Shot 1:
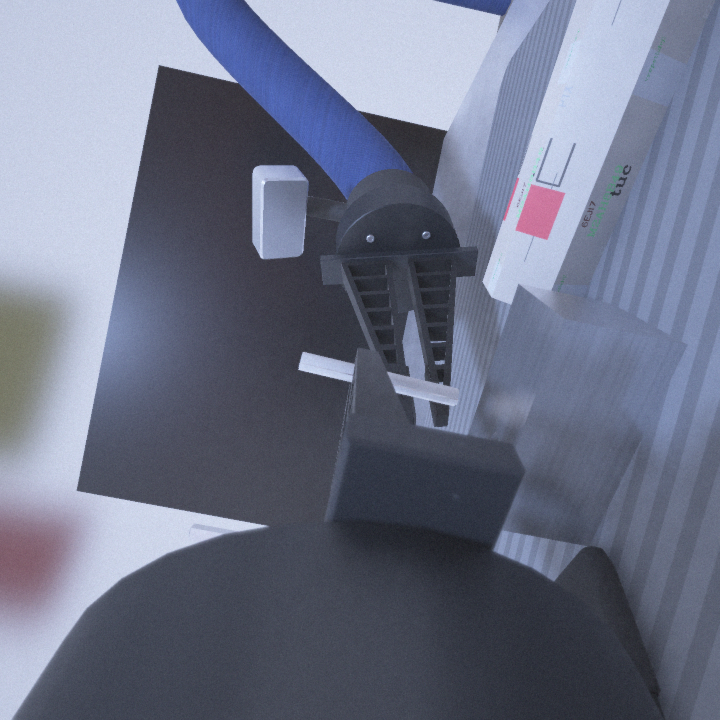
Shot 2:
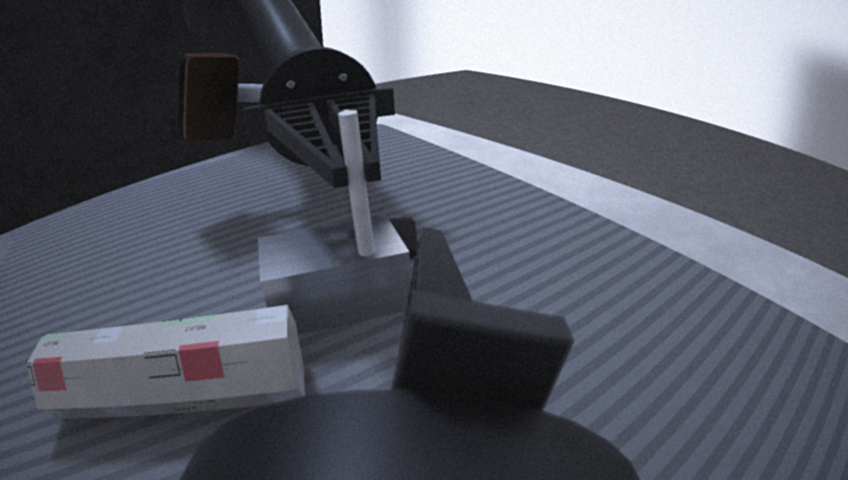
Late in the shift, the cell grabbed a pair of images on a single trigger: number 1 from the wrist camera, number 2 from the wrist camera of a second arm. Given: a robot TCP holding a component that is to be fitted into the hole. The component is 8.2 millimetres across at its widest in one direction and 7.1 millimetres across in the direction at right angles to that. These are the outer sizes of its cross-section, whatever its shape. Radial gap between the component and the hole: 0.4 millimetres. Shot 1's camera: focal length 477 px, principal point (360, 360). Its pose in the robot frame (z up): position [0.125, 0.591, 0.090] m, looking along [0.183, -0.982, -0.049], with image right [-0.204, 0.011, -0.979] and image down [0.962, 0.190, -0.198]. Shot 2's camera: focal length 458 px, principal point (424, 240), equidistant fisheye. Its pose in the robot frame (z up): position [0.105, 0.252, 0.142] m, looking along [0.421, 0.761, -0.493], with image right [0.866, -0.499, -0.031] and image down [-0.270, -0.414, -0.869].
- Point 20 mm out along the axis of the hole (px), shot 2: (349, 197)
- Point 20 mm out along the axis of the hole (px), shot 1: (434, 433)
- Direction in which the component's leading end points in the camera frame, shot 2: [0.06, 0.86, 0.50]
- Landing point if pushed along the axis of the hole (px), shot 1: (474, 401)
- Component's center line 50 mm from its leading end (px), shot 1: (330, 367)
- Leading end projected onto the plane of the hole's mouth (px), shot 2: (368, 266)
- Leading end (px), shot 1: (455, 397)
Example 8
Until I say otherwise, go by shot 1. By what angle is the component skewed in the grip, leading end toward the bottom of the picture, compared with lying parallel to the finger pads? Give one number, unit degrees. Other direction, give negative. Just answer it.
2
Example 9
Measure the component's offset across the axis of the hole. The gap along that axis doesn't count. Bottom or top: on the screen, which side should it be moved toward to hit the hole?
bottom
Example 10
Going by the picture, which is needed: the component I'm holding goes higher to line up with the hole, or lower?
lower
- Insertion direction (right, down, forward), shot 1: [0.98, 0.20, 0.05]
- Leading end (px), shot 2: (366, 251)
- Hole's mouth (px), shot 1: (493, 444)
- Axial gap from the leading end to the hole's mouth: 7.6 mm
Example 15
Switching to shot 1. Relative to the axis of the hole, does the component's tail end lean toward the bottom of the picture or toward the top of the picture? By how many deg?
Up, 2 degrees
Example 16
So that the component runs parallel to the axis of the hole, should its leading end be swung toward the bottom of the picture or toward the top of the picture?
Up
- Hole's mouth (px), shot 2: (354, 234)
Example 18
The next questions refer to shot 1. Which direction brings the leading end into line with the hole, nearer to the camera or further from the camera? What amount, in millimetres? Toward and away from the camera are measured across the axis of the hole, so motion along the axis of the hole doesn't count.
Nearer, 28.8 mm
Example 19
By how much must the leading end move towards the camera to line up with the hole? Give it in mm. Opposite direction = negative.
28.8
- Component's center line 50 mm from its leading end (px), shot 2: (351, 141)
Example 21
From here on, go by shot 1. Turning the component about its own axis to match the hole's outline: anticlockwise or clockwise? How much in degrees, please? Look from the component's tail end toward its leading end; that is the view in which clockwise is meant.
Anticlockwise, 1 degree
